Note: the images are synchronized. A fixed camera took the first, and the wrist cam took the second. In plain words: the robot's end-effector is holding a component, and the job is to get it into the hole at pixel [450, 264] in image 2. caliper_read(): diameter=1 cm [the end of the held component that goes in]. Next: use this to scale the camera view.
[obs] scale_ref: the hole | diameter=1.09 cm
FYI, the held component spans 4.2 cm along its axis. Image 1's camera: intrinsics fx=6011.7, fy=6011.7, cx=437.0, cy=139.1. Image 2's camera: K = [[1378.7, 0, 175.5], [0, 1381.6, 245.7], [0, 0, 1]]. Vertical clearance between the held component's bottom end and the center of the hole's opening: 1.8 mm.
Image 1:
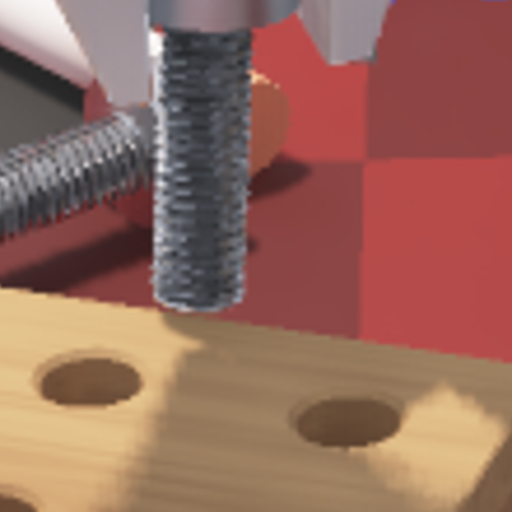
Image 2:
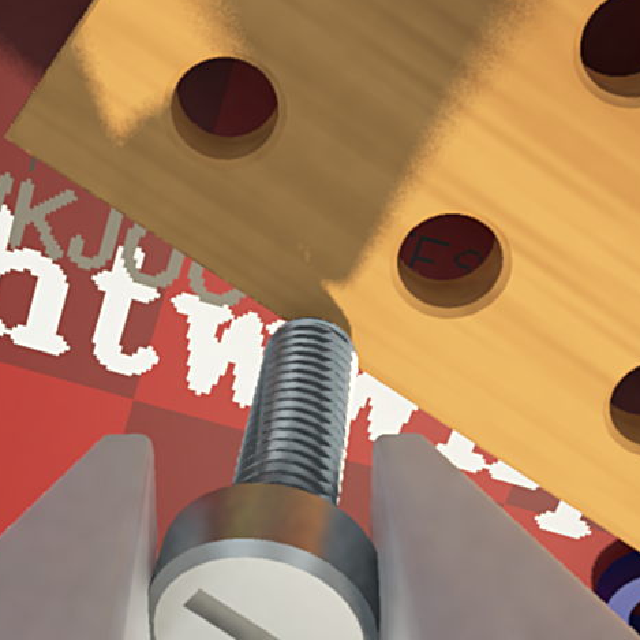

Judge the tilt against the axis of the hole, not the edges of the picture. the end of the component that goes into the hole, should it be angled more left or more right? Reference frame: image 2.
left

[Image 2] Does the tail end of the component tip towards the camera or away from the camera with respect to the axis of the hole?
away

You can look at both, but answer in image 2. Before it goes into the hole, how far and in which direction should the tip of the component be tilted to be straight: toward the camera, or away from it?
4° away from the camera

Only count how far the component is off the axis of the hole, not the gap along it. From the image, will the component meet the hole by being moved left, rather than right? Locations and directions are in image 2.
No

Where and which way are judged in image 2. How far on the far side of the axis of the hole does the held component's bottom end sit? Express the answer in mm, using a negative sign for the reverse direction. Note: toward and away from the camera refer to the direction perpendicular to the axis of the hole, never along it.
8

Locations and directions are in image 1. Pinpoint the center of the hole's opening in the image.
(90, 377)

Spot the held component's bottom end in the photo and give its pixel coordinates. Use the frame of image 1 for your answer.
(197, 296)

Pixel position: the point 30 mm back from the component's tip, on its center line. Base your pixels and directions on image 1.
(207, 32)

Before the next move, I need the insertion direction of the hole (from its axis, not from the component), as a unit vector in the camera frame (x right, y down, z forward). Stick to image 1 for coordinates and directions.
[0.03, 0.88, 0.47]

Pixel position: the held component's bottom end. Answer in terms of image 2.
(311, 354)

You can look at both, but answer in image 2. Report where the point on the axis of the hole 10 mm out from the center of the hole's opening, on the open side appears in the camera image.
(459, 308)

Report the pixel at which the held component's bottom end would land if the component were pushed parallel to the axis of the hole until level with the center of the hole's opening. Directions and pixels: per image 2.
(311, 346)

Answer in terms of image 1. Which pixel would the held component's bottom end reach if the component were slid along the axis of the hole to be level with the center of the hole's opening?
(198, 311)
